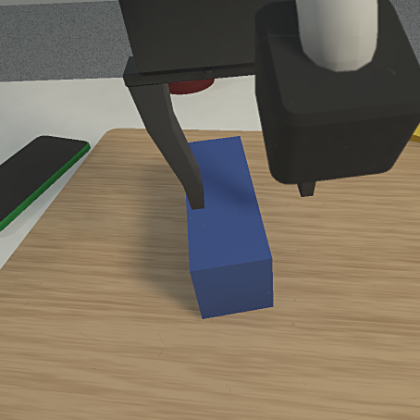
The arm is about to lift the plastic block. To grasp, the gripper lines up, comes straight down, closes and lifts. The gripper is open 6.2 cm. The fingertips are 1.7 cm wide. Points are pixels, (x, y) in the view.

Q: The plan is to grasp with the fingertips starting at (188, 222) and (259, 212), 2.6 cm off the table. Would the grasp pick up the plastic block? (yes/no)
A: yes
